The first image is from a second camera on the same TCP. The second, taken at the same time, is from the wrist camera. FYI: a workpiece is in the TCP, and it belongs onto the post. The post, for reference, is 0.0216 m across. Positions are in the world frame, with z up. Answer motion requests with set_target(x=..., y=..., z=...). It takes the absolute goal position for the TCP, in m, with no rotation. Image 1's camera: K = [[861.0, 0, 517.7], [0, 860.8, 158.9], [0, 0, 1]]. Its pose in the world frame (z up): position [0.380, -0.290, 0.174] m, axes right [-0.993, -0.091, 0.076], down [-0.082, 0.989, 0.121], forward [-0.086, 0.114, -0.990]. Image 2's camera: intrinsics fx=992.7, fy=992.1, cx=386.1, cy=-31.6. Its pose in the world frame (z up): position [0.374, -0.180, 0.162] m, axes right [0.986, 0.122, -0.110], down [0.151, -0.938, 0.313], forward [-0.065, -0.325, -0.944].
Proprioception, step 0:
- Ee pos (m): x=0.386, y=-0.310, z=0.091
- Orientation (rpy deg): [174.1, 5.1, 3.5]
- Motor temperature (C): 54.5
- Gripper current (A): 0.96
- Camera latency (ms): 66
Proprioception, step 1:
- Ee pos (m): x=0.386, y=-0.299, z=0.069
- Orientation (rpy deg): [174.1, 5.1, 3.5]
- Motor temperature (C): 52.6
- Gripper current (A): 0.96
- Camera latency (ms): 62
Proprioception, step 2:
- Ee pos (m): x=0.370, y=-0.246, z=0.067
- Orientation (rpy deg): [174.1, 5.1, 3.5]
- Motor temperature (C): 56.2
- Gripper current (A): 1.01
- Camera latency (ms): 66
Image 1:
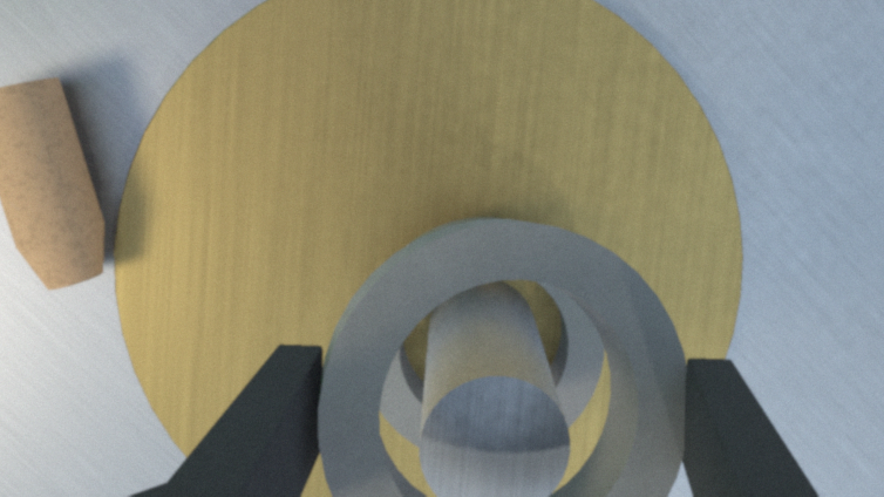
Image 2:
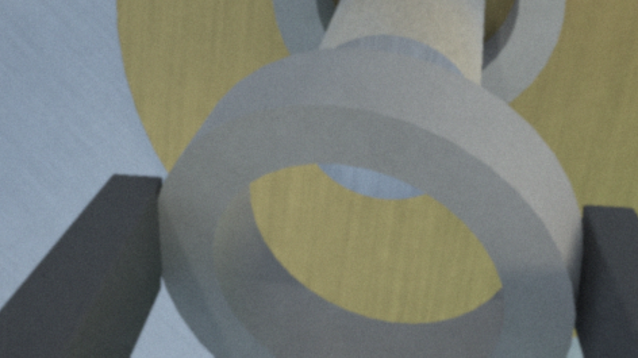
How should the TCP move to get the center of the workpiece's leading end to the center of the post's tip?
set_target(x=0.369, y=-0.236, z=0.062)

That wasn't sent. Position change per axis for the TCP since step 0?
x=-0.016, y=0.064, z=-0.024

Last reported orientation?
[174.1, 5.1, 3.5]

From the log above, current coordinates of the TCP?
x=0.370, y=-0.246, z=0.067
